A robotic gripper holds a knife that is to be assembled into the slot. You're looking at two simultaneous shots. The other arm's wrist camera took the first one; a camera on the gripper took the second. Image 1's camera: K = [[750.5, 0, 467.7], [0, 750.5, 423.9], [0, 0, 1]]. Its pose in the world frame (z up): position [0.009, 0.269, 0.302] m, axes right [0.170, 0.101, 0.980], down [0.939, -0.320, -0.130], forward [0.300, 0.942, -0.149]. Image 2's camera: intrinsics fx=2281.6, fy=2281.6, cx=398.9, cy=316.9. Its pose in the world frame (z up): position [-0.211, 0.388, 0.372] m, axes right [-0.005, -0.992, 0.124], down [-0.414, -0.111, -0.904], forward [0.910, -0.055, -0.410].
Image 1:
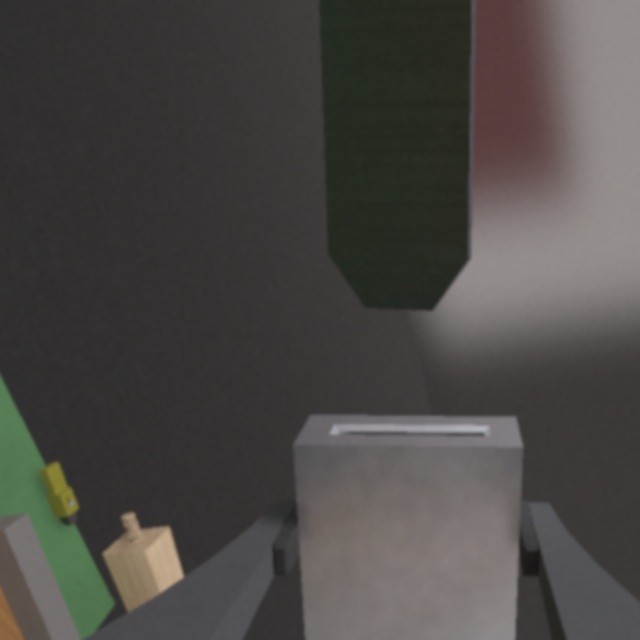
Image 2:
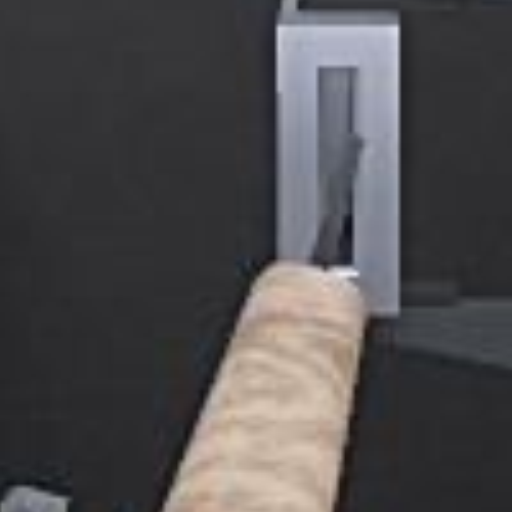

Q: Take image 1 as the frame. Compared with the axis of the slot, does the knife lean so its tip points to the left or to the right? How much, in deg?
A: 0 deg
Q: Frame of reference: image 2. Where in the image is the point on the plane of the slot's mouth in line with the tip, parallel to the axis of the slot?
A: [332, 187]
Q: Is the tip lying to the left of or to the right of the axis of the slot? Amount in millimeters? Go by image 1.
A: Left, 1.7 mm
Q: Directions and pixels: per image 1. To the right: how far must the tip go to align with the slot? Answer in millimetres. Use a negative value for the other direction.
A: 1.7
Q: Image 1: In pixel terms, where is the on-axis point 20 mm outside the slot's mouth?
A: [410, 307]
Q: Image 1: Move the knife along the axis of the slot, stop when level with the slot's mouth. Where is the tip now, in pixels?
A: [400, 428]
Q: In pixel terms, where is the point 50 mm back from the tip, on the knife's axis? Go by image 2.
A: [301, 327]
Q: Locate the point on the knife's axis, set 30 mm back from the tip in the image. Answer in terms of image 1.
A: [396, 100]
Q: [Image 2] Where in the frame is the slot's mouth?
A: [339, 172]
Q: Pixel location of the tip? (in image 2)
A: [332, 219]
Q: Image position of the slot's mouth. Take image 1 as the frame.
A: [411, 430]
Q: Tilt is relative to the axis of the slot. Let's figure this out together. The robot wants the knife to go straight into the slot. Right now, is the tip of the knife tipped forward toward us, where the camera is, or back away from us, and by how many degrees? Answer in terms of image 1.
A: Forward toward us, 3 degrees.
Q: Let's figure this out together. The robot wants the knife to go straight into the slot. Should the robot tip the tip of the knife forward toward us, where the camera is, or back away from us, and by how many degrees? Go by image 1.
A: Back away from us, 3 degrees.
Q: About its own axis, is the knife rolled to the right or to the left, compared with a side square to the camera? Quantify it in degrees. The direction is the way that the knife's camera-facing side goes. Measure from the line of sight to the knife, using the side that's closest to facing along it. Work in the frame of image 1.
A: Left, 20 deg
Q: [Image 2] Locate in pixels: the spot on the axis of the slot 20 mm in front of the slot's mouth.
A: [339, 204]
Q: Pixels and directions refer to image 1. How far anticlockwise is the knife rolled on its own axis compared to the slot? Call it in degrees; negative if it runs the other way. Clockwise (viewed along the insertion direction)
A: -16
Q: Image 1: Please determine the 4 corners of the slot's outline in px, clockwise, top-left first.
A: [338, 425], [484, 427], [485, 434], [335, 432]
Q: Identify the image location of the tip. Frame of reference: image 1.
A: [399, 309]
